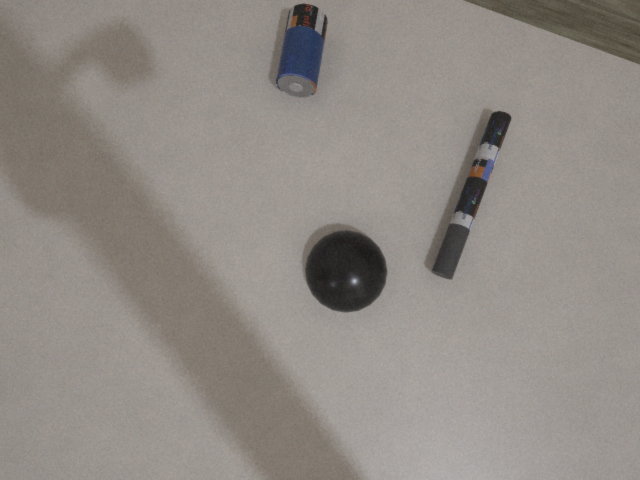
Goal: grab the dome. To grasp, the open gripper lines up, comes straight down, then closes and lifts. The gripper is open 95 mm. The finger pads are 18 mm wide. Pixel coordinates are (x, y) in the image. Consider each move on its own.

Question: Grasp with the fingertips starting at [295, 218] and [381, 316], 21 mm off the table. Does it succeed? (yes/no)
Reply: no

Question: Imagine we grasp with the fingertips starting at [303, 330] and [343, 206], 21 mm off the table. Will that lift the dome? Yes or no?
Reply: No
